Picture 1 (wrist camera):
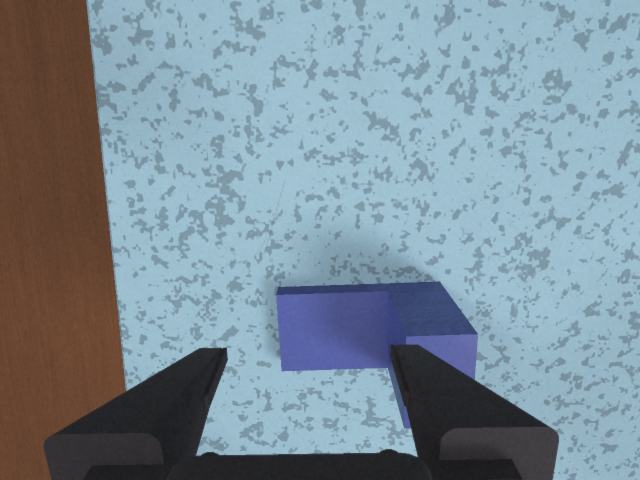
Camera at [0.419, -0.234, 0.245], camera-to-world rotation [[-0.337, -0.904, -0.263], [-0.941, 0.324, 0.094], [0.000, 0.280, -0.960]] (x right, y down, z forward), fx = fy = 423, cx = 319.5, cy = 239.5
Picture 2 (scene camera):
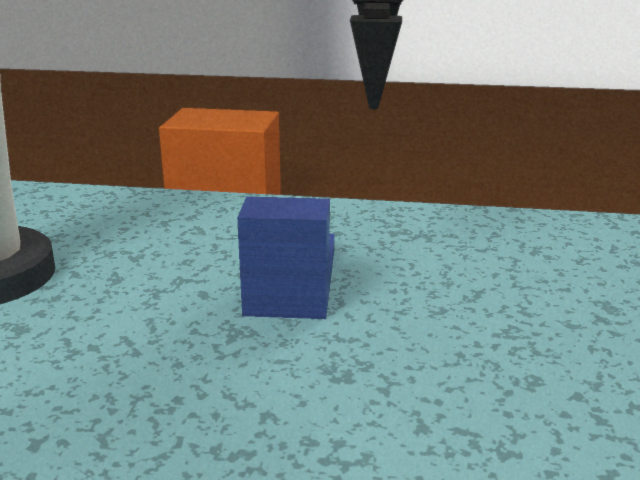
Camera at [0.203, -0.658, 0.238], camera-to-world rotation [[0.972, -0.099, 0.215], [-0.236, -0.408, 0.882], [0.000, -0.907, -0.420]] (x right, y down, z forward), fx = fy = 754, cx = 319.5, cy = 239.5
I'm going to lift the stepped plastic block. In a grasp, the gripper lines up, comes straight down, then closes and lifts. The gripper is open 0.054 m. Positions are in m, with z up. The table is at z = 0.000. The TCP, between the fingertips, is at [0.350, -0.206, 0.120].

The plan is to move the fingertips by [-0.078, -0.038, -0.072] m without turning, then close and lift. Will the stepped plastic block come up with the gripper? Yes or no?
Yes

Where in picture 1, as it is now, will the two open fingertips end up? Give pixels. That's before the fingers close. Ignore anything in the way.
[377, 381] and [478, 379]

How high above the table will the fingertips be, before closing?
0.048 m
